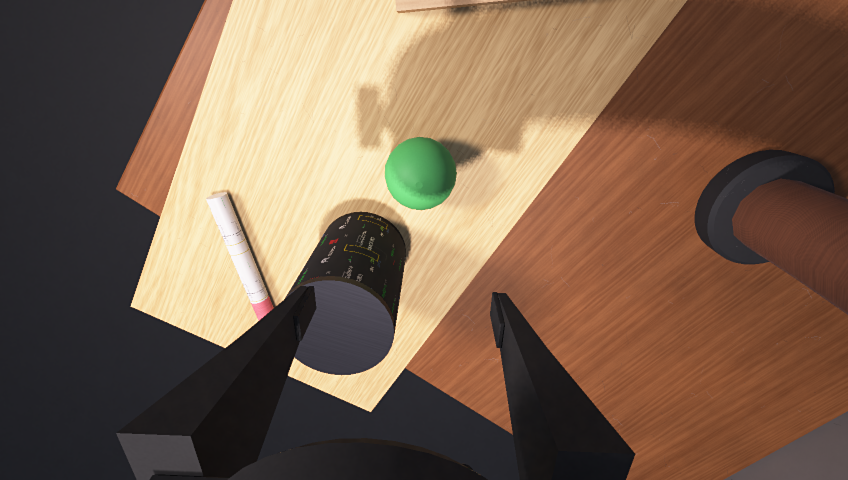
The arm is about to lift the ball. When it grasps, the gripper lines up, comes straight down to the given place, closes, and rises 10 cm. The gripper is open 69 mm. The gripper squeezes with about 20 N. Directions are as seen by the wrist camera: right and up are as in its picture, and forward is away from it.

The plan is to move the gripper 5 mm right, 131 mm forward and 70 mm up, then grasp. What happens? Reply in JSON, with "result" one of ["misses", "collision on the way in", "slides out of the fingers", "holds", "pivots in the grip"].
{"result": "holds"}

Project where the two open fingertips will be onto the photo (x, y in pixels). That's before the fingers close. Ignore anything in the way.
[371, 174] and [468, 177]

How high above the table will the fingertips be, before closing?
32 mm
